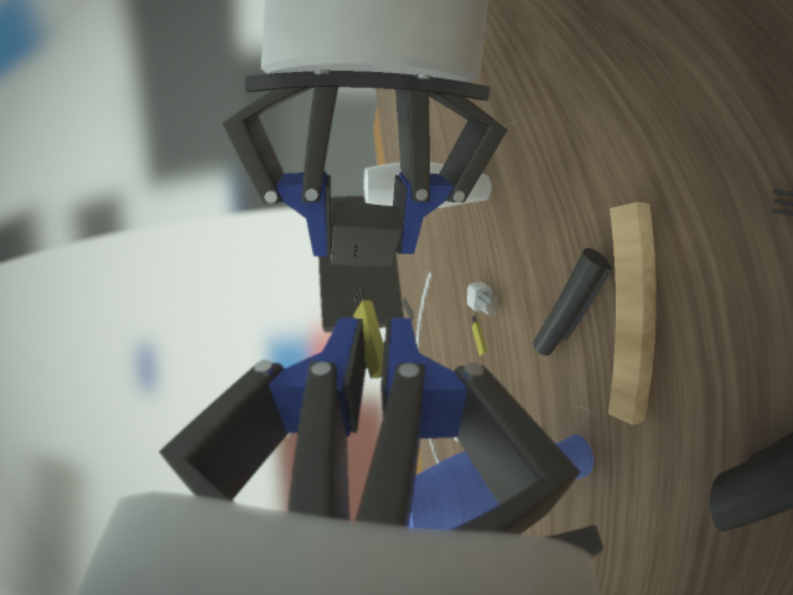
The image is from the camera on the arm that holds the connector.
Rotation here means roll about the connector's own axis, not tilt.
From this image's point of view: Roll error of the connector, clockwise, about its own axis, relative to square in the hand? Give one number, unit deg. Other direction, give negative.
27.6
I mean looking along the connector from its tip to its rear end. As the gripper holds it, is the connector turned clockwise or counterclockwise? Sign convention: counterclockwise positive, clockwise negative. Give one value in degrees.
27.6
